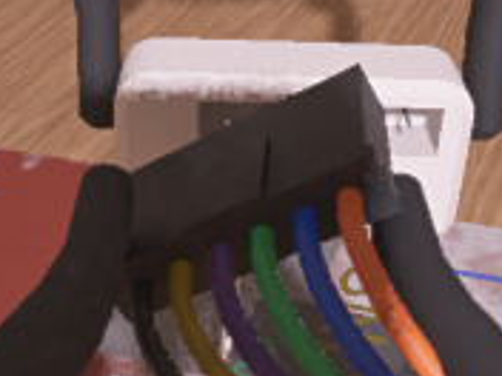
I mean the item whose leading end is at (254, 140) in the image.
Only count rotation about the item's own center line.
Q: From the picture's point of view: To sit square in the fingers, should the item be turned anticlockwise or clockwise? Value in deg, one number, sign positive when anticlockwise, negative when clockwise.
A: -32
